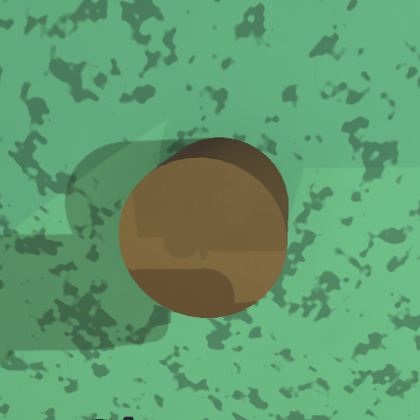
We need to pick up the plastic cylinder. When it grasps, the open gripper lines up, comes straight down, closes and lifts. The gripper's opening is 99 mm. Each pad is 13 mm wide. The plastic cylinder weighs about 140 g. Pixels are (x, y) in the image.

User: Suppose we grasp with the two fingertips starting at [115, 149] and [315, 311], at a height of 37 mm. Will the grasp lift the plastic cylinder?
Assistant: Yes
